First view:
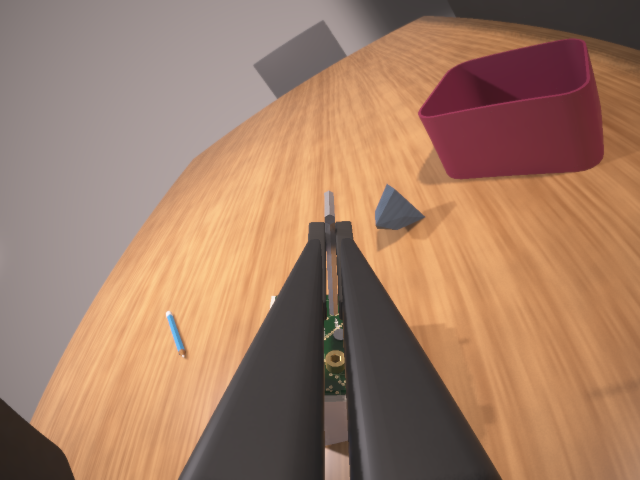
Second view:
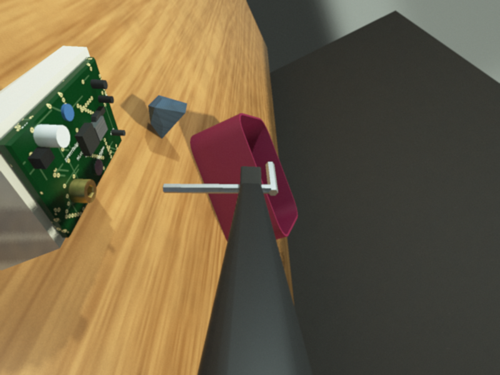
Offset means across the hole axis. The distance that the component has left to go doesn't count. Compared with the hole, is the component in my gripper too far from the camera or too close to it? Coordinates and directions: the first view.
It's too far from the camera.

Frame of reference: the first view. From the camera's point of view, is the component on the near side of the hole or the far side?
The far side.

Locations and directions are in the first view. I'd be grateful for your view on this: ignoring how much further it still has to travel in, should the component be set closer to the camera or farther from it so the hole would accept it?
closer

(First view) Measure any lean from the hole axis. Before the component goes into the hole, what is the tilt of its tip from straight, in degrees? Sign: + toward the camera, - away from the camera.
+1.7°

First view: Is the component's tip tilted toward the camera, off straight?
Yes.
